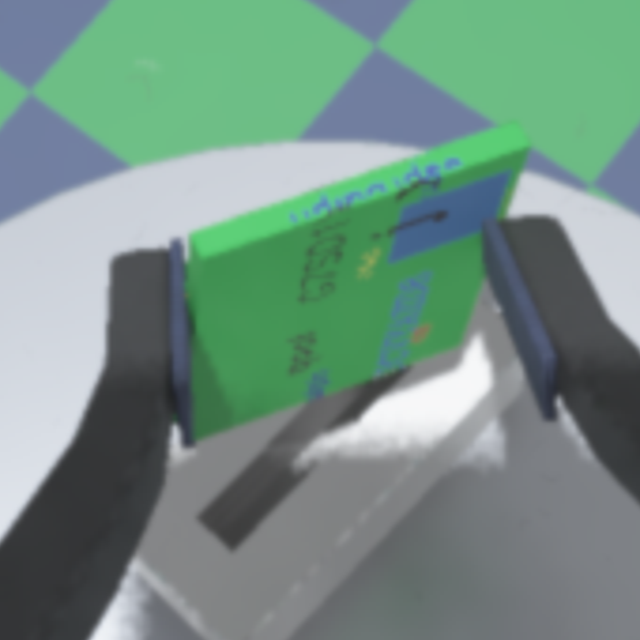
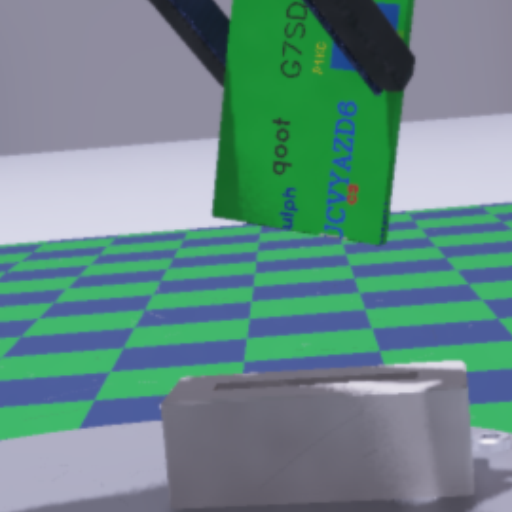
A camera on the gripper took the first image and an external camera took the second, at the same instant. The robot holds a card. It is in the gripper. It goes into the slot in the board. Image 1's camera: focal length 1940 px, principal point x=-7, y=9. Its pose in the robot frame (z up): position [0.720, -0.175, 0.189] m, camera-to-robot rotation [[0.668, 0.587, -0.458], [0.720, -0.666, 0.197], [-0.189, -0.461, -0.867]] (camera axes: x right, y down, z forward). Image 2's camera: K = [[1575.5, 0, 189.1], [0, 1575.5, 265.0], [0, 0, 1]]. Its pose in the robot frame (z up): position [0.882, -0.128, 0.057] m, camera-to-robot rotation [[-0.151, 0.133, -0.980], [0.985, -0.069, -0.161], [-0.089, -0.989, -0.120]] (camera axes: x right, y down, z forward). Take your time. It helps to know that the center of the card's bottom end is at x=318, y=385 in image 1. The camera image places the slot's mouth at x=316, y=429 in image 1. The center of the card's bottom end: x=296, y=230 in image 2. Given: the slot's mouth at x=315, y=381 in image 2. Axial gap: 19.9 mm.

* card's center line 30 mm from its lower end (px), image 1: x=359, y=201
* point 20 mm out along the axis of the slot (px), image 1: x=305, y=361
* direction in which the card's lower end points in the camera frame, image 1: [0.05, 0.57, 0.82]
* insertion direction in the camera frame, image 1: [0.19, 0.46, 0.87]
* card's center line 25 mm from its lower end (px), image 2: x=317, y=32
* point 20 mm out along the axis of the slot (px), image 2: x=303, y=227
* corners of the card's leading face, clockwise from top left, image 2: x=211, y=217, x=219, y=216, x=386, y=244, x=379, y=246
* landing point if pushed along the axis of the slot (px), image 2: x=309, y=384
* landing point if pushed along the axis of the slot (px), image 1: x=328, y=450
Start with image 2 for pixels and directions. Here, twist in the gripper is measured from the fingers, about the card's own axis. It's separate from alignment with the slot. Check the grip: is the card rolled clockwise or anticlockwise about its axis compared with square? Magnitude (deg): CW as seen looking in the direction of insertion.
anticlockwise, 18.5°
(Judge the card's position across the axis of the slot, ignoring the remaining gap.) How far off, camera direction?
2 mm too close to the camera.
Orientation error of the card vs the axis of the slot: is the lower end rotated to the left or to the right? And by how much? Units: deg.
left, 10.6°
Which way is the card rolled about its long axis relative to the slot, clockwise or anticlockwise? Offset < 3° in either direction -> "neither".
clockwise
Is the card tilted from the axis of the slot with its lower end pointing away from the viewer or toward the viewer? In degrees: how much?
away, 1.6°
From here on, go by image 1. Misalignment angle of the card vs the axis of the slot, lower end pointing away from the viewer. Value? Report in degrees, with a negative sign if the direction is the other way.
-6.3
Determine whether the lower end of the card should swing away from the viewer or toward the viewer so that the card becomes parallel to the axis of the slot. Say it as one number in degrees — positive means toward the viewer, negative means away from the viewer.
-6.3
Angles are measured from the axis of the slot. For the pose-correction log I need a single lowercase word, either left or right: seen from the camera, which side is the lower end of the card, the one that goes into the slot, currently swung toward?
left
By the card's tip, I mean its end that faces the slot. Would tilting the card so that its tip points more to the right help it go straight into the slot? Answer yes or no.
yes
